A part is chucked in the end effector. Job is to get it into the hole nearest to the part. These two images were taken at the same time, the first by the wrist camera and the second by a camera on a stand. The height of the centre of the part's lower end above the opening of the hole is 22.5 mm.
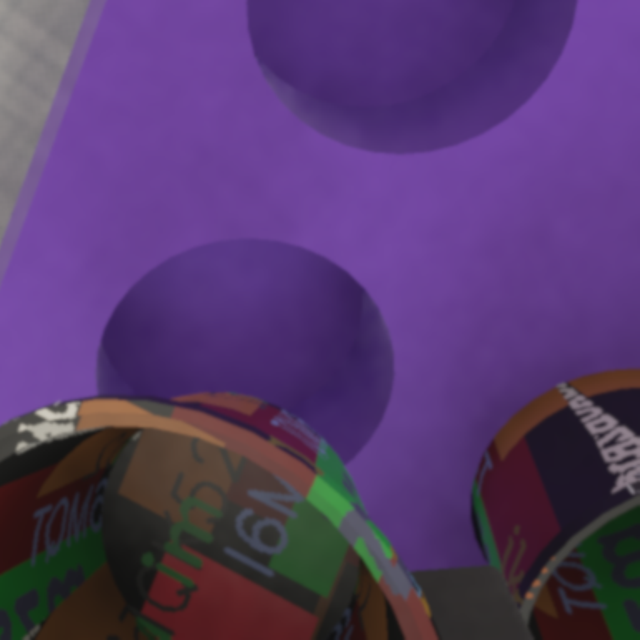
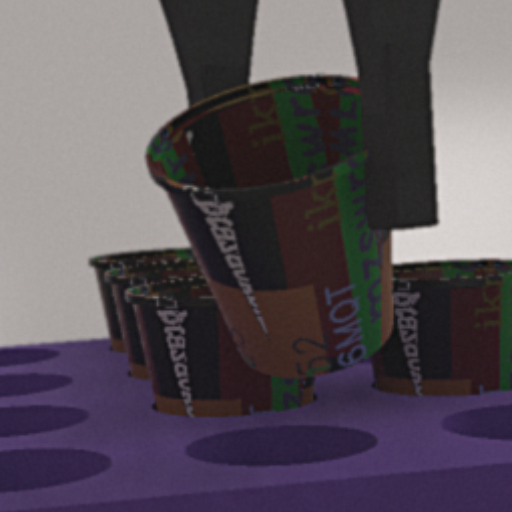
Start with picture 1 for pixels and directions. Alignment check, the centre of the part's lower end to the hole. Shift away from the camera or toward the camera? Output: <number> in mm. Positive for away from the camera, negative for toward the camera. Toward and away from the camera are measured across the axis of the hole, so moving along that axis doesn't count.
-5.7
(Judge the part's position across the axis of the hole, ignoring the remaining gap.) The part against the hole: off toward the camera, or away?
away
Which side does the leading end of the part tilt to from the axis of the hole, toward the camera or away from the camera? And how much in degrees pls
away, 23°
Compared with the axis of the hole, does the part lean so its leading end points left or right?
right
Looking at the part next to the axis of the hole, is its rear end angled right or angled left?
left
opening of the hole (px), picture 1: (244, 374)
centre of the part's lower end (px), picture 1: (227, 532)
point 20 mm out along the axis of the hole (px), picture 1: (267, 468)
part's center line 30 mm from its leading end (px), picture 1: (176, 636)
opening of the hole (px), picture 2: (281, 444)
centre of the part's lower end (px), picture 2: (315, 332)
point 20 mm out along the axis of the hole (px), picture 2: (275, 346)
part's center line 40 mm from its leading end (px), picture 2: (275, 156)
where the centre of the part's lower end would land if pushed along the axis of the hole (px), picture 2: (321, 442)
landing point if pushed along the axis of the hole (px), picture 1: (207, 419)
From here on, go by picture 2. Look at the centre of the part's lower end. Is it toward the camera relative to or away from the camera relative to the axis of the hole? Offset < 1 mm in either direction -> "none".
none
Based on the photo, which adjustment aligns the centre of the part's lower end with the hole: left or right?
left
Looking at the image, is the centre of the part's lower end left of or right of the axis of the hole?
right
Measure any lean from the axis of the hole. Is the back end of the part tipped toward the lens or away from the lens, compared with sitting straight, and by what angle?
Toward the lens, 24°
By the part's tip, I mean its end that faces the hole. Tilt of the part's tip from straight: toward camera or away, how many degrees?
Away, 24°
